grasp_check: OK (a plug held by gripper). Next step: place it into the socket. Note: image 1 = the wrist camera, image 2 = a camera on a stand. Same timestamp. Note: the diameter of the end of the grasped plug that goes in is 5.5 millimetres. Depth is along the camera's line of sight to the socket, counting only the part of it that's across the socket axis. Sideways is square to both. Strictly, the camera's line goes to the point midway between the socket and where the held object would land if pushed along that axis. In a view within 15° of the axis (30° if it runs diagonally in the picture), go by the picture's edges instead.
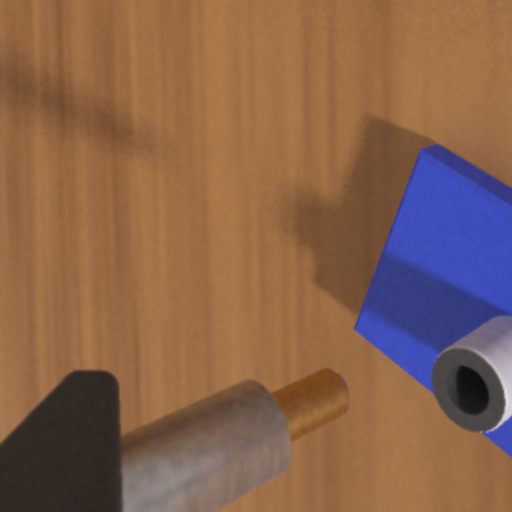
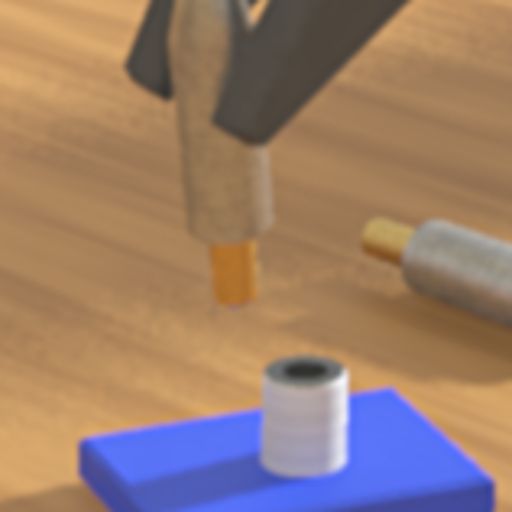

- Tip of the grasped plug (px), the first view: (338, 389)
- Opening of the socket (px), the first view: (467, 390)
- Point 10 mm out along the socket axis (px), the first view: (421, 424)
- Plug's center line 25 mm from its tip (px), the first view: (146, 484)
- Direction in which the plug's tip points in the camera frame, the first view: [0.77, -0.12, 0.63]
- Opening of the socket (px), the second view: (304, 371)
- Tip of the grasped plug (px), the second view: (236, 300)
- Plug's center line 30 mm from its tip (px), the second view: (217, 83)
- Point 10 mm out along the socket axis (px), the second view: (306, 295)
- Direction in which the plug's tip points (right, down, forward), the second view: [0.19, 0.77, 0.61]
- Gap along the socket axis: 12 mm
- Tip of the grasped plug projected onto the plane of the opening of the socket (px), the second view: (235, 390)
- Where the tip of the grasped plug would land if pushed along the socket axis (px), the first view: (396, 353)

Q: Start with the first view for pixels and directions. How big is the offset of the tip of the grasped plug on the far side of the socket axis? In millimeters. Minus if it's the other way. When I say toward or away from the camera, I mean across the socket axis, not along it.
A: 7

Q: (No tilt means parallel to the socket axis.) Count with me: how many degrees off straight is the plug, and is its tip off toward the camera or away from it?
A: 10 degrees, toward the camera.

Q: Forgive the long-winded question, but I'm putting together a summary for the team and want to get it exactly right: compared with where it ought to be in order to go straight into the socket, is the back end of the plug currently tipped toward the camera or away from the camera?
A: Away

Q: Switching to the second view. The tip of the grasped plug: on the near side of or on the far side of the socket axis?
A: Near side

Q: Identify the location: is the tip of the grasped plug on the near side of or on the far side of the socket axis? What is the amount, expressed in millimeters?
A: Near side, 6 mm

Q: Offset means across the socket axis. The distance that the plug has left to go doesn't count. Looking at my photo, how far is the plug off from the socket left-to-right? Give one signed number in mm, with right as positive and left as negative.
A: -8 mm
